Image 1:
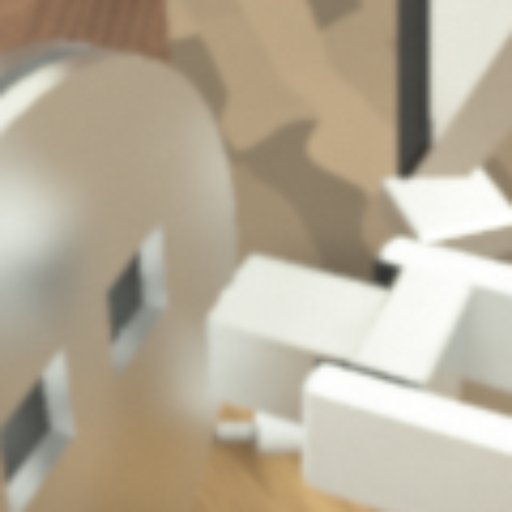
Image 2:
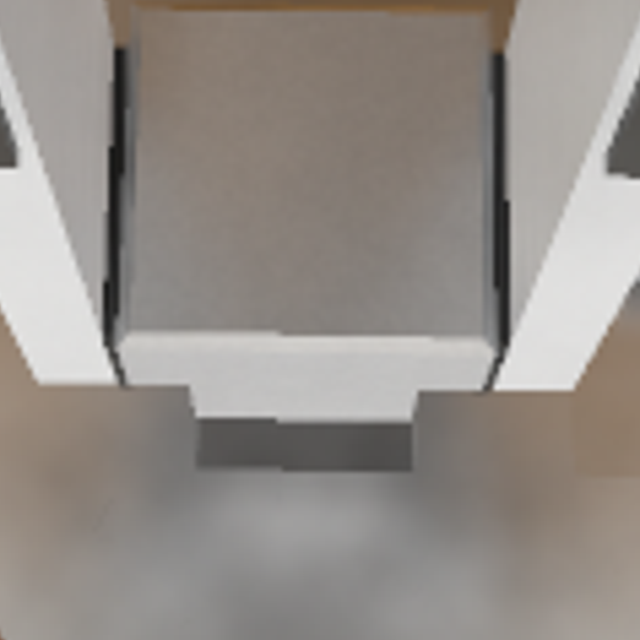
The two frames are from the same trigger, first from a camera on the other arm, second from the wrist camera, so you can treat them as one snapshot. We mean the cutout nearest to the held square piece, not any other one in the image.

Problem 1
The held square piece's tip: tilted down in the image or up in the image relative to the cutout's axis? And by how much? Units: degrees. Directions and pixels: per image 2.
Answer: 0°
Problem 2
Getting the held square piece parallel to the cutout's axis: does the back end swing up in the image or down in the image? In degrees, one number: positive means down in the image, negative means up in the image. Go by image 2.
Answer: 0
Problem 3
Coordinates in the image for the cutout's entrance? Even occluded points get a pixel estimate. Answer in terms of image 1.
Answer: (138, 301)
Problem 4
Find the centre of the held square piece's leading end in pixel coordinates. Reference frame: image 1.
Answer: (229, 325)
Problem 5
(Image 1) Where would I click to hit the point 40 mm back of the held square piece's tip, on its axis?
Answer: (434, 385)
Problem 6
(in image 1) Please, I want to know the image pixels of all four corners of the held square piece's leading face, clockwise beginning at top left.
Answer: (249, 257), (250, 331), (209, 393), (206, 318)
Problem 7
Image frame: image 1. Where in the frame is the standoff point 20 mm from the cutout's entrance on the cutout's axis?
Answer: (232, 328)
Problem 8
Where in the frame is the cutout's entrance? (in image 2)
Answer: (307, 364)
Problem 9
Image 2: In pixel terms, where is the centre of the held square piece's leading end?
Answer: (305, 317)
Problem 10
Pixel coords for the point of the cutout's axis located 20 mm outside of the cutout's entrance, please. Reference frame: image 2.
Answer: (308, 313)
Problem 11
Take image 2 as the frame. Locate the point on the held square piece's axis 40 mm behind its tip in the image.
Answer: (308, 175)
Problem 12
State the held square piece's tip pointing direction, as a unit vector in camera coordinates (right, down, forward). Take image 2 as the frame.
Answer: [0.03, 0.18, 0.98]
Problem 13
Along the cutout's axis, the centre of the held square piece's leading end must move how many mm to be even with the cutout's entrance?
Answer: 19.2 mm
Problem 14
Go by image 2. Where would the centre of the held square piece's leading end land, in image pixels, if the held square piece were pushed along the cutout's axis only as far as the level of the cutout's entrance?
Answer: (303, 365)
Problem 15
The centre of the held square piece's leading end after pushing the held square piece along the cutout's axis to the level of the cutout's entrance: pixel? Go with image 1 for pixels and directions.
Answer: (138, 299)
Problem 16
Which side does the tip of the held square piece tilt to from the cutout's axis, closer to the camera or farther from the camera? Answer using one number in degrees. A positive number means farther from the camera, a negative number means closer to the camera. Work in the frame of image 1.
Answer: 0
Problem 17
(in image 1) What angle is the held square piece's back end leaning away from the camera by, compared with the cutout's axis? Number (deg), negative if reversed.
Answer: 0
